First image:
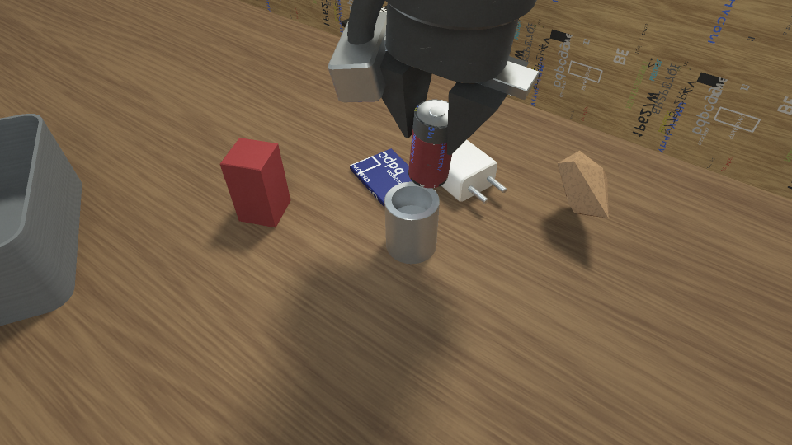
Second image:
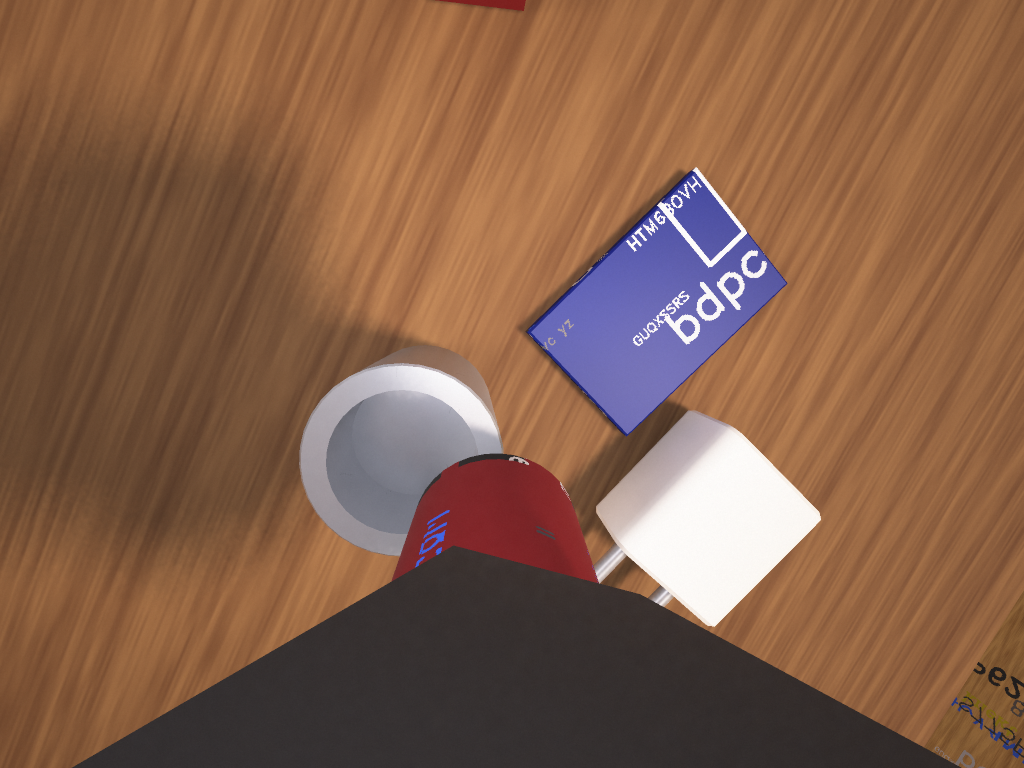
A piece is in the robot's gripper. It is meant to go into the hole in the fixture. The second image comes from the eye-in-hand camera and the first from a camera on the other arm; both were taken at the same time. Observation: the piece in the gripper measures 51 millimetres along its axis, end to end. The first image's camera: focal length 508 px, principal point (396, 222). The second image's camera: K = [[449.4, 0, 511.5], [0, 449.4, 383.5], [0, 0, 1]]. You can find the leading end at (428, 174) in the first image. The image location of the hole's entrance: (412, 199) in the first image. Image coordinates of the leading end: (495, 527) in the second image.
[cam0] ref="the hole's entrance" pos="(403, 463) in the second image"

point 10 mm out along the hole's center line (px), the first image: (412, 188)
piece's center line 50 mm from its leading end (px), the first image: (437, 112)
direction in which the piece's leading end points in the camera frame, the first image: [-0.05, 0.63, 0.78]
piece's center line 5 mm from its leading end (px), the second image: (495, 546)
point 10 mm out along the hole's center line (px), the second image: (394, 485)
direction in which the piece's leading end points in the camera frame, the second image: [-0.03, -0.23, 0.97]
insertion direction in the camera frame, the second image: [-0.10, -0.16, 0.98]
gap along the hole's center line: 10.0 mm
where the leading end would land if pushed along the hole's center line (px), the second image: (492, 502)
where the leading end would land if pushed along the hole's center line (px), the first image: (427, 185)
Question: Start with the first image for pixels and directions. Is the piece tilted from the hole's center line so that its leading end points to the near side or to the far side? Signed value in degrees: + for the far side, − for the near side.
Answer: 4
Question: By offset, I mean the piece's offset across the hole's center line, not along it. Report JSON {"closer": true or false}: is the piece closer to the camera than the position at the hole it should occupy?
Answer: {"closer": false}
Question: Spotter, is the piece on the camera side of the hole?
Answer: No
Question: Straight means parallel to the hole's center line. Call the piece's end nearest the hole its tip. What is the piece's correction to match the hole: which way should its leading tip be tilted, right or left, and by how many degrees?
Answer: Right, 4 degrees
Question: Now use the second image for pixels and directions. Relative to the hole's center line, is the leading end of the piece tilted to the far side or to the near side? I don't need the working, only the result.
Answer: near side
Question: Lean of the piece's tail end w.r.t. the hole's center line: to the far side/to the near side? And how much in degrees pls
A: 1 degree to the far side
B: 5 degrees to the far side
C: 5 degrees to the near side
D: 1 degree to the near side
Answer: B
